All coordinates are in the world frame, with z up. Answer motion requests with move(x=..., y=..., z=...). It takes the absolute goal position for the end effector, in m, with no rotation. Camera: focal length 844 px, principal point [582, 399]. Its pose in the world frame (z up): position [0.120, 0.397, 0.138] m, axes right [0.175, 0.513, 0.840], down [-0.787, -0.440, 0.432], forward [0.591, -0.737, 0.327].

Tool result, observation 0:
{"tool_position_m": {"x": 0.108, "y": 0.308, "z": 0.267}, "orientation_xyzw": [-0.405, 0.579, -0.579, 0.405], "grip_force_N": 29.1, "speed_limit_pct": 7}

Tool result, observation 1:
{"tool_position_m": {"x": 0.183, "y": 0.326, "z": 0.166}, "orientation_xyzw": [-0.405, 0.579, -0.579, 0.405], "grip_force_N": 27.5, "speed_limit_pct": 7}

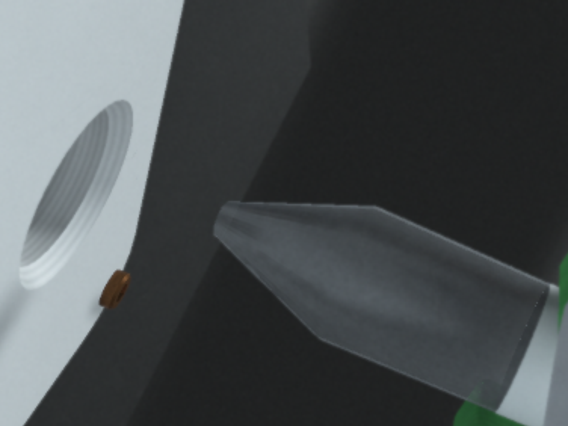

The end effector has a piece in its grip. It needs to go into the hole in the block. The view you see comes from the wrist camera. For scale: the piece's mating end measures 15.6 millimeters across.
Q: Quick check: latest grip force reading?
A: 27.5 N
